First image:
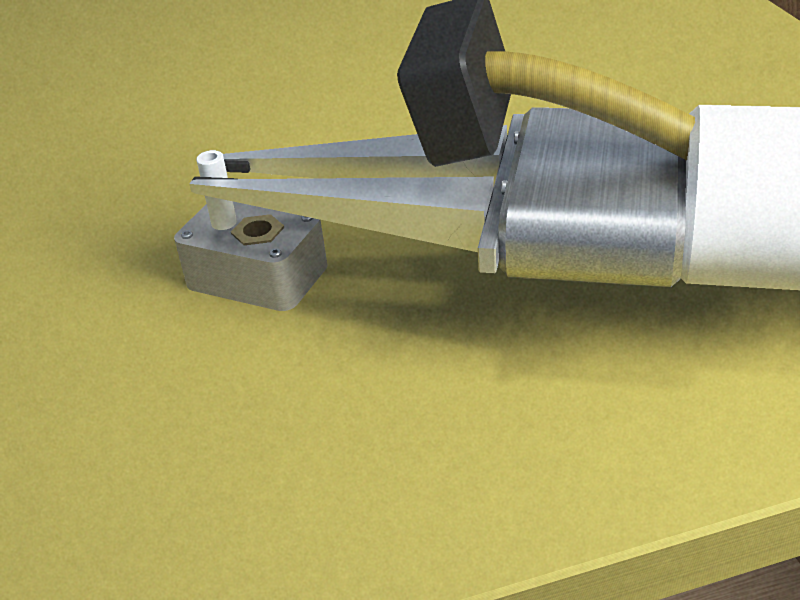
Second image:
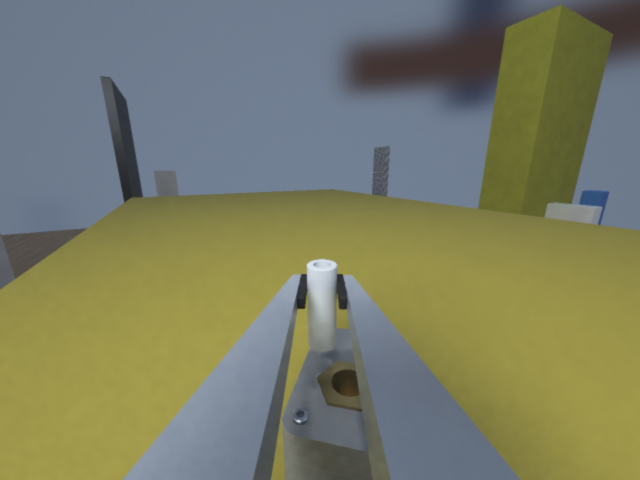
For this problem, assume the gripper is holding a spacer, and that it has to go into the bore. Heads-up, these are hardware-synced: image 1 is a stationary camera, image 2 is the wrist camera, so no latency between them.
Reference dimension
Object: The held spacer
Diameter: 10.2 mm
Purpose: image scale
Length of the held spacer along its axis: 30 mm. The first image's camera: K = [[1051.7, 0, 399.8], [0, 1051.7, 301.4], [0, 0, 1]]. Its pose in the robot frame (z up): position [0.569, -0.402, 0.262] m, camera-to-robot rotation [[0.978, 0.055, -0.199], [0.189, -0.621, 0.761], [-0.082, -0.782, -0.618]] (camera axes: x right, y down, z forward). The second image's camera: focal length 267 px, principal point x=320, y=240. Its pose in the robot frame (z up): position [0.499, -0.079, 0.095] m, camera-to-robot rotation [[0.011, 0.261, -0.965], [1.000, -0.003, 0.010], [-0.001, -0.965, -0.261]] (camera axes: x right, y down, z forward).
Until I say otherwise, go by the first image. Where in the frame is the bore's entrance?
x=257, y=228

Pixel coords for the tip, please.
x=224, y=222

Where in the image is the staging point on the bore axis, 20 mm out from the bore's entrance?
x=248, y=186

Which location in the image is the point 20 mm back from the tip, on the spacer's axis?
x=214, y=179

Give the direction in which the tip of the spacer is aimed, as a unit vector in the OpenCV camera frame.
[0.08, 0.78, 0.62]

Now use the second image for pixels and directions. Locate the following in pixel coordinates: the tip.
x=322, y=342

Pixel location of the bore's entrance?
x=348, y=382

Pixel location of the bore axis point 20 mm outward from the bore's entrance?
x=350, y=330

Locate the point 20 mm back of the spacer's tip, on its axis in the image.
x=322, y=292

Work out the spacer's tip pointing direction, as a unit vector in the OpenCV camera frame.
[0.00, 0.97, 0.26]

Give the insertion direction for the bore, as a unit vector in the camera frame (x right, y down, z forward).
[0.00, 0.97, 0.26]

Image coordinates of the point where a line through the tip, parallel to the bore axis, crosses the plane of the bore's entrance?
x=321, y=362

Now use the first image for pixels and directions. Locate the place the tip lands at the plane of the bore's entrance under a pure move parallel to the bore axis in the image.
x=228, y=240

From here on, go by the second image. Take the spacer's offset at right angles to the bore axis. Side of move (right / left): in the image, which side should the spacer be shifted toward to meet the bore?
Right

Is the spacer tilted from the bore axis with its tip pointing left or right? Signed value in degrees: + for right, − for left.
0

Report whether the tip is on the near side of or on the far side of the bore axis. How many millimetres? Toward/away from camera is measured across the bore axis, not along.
Far side, 8.9 mm

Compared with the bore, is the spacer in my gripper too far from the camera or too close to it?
It's too far from the camera.
